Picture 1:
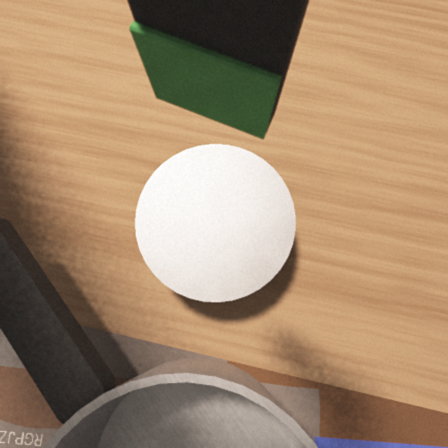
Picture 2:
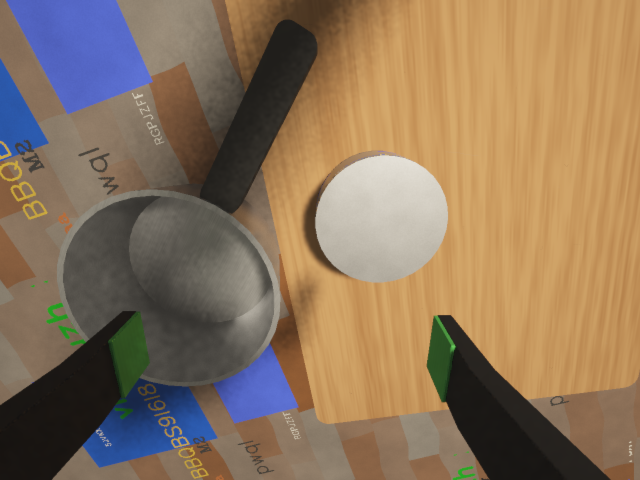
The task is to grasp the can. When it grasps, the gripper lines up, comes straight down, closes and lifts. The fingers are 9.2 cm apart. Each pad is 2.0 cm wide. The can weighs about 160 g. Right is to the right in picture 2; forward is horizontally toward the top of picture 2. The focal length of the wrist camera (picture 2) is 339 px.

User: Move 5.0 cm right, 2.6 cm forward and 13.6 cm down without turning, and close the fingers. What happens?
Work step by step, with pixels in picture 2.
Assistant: Open fingertips: (310, 183) and (447, 185)
Their height above the table: 1.6 cm
Way in: clear.
The fingers overlap it by 1.9 cm from their tips.
Width at the pads: 8.1 cm
Once gripped, the pads press on it about 20° from head-on.
Weight: about 160 g
Center of mass: (377, 215), 2.1 cm horizontally from the middle of where it's gripped
The pads can hold that.
Answer: It's held firmly, and lifts cleanly.
